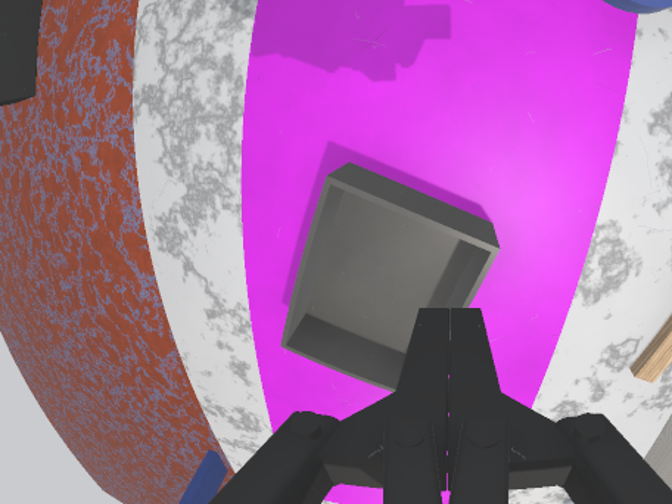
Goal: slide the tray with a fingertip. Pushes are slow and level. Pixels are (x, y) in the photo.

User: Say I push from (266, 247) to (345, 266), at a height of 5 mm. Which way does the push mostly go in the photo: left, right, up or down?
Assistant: right

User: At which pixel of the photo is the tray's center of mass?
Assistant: (383, 283)

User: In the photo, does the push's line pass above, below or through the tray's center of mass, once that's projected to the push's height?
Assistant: Through it

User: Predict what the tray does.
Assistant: It slides along with almost no turn.
